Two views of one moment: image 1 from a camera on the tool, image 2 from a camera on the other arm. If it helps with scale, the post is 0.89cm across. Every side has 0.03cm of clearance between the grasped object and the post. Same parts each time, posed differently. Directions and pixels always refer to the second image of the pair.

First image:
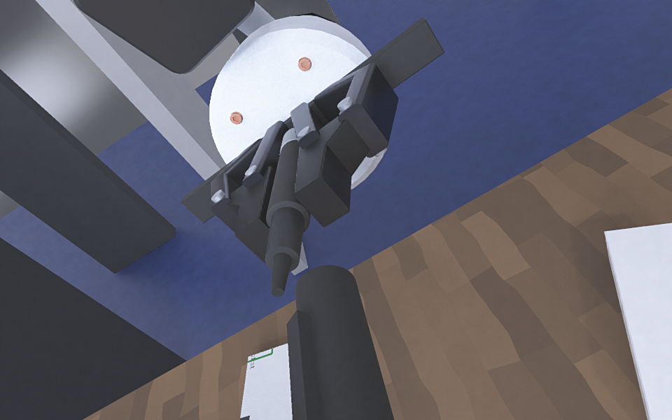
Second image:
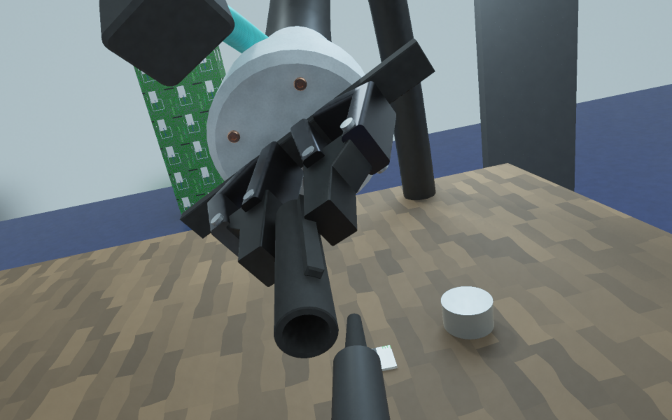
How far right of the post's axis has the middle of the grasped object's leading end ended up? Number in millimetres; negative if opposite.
-9.2
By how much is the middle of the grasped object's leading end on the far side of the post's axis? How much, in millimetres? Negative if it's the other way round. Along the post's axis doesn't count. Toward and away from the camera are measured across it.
5.0
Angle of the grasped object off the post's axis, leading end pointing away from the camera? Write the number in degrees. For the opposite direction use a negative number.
-4
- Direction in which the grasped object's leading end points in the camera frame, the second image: [0.11, 0.40, -0.91]

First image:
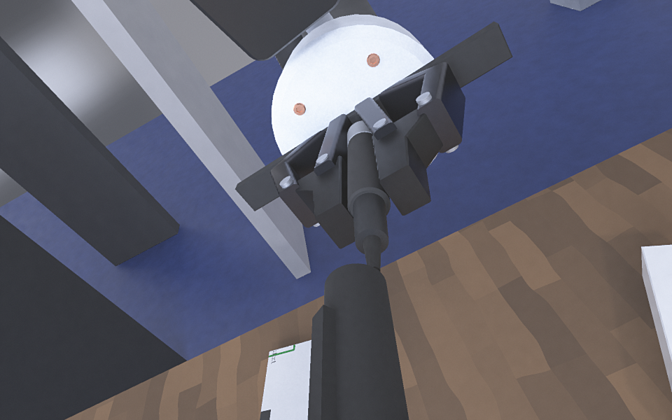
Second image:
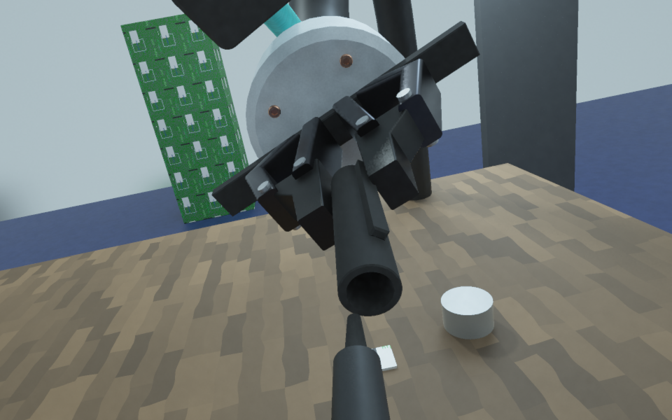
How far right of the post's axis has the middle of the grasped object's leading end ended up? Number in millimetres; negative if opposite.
3.6
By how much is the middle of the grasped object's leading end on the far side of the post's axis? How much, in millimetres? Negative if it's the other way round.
-2.1
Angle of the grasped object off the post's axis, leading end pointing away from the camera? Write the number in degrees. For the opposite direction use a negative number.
-1
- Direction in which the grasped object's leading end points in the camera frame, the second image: [0.03, 0.44, -0.90]

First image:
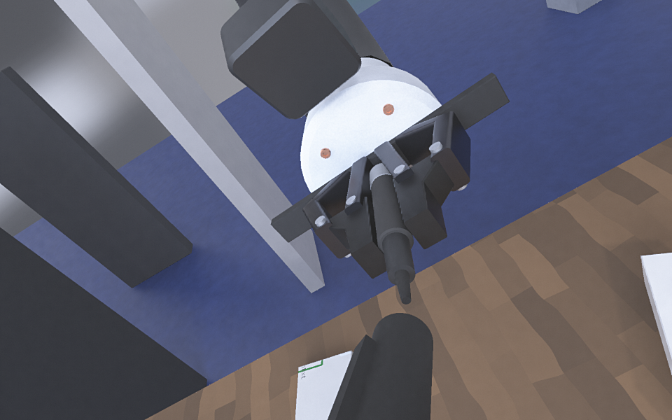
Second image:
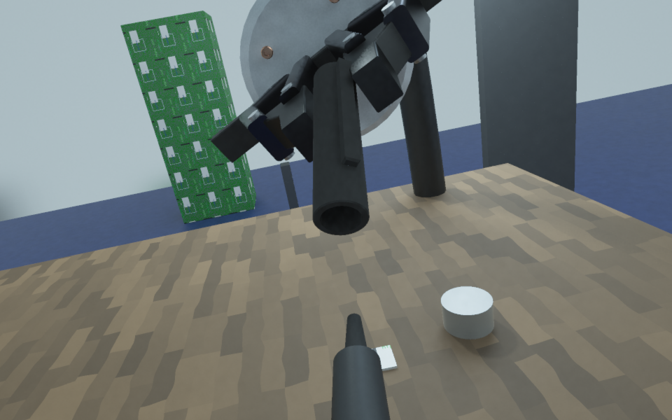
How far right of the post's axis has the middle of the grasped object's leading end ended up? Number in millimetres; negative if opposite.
-1.6
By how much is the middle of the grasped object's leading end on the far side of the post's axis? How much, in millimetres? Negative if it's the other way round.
-9.6
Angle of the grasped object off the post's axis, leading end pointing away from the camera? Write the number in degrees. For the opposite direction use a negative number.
23
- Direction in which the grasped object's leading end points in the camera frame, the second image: [0.02, 0.77, -0.64]

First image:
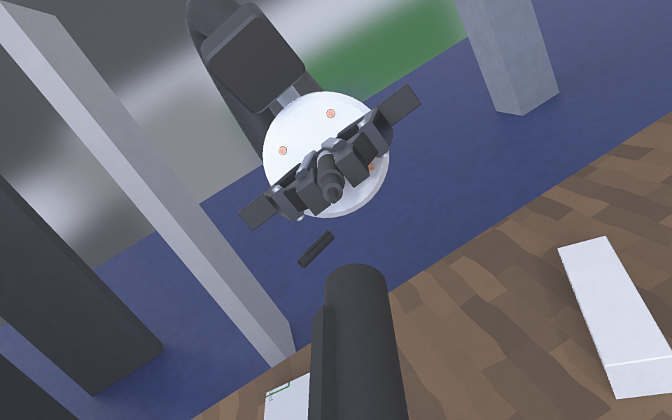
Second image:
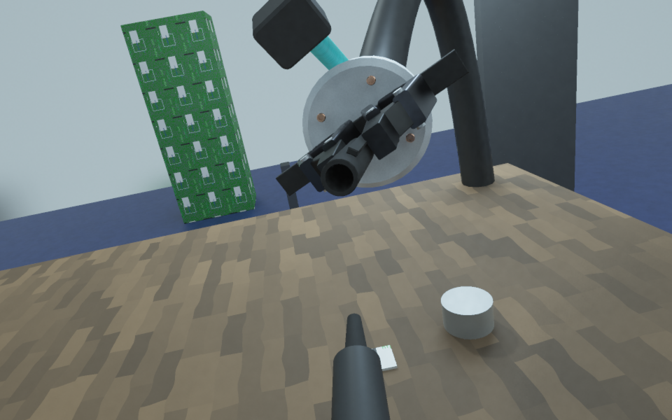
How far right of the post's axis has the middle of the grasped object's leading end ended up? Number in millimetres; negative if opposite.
-1.9
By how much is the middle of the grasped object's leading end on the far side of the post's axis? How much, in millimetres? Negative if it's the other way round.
0.6
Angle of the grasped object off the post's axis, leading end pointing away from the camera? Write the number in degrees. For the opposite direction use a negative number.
-11
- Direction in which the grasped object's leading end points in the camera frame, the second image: [-0.19, 0.28, -0.94]

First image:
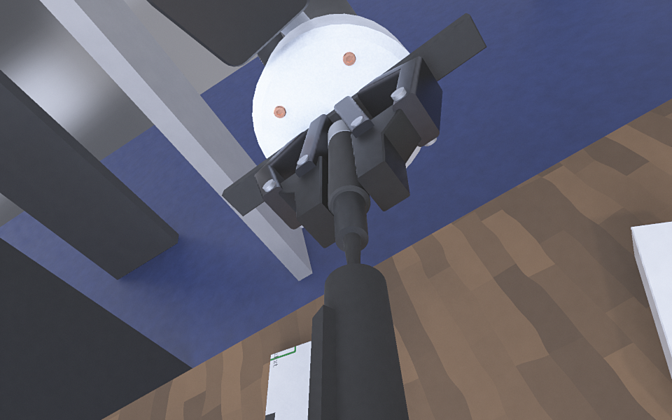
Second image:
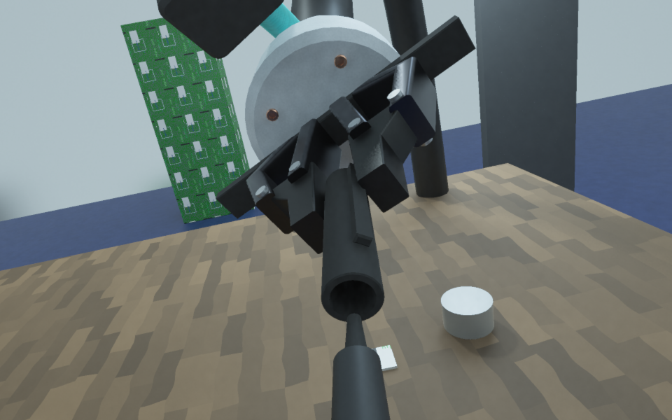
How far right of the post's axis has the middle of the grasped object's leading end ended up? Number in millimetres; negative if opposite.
0.0
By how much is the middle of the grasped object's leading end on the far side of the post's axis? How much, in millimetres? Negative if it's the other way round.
0.0
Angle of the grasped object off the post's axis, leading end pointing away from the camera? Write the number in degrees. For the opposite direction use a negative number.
0
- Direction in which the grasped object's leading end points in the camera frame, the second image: [0.00, 0.46, -0.89]
